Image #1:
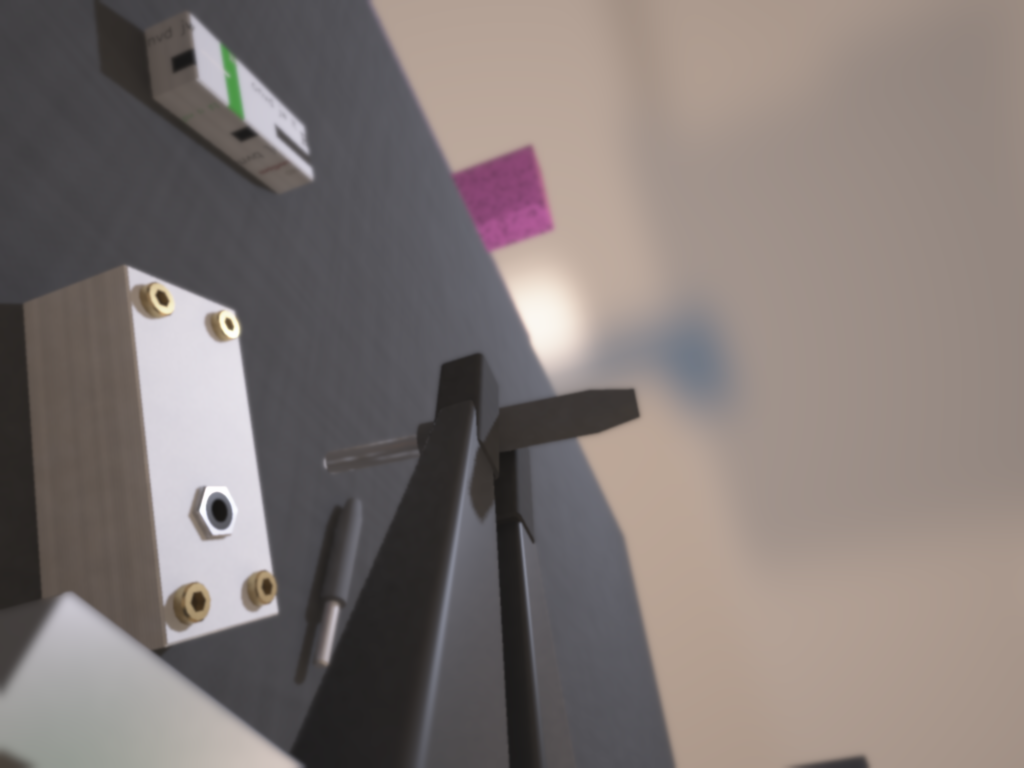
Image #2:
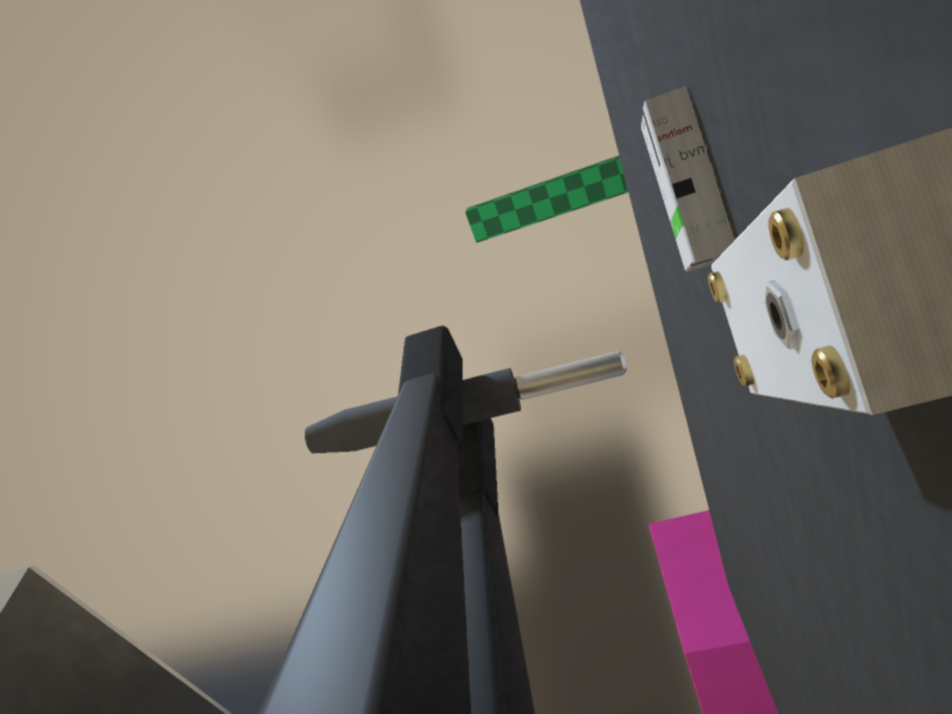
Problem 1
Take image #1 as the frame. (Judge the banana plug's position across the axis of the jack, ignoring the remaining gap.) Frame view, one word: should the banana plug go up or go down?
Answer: down
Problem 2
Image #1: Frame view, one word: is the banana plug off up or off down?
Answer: up
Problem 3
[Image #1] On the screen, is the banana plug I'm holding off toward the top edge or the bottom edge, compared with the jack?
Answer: top
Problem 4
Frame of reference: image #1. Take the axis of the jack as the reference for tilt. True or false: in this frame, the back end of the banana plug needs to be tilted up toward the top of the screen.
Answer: True
